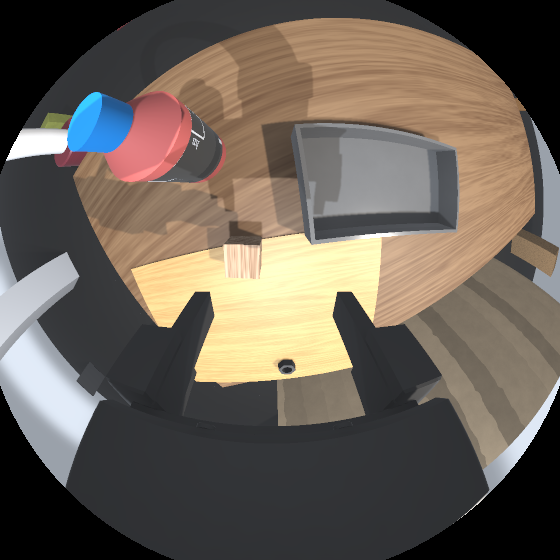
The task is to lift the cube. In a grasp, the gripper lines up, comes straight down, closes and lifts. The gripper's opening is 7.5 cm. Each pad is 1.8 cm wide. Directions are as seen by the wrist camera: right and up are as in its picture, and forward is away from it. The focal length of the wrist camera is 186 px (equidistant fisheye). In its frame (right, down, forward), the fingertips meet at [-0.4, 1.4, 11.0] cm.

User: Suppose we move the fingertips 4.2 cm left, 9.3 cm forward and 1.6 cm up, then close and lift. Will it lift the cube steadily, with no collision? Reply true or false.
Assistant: false

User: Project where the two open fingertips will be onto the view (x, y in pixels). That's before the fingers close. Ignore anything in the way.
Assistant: [206, 278] and [272, 278]

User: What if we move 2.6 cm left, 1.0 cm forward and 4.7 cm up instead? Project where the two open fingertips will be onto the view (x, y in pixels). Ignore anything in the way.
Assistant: [185, 234] and [291, 231]

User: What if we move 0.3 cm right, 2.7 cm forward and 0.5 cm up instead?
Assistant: [228, 291] and [327, 291]

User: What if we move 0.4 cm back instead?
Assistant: [210, 304] and [336, 304]

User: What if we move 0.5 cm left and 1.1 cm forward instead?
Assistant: [211, 301] and [321, 301]

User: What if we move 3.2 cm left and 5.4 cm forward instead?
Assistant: [201, 295] and [282, 296]

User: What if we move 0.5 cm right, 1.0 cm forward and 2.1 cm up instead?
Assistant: [224, 270] and [337, 270]

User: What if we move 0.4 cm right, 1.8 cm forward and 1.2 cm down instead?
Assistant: [226, 316] and [331, 316]

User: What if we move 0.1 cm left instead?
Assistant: [211, 303] and [333, 303]
